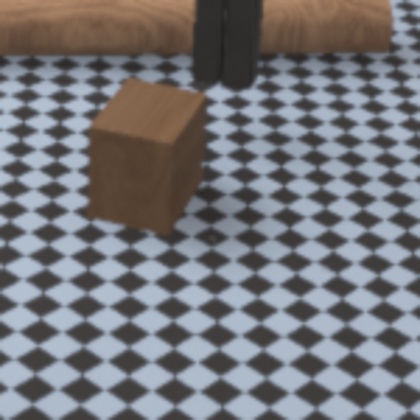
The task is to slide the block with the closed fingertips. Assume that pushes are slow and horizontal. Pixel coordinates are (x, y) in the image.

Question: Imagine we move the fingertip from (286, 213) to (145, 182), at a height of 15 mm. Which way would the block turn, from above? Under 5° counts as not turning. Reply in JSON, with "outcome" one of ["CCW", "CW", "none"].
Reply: {"outcome": "CW"}
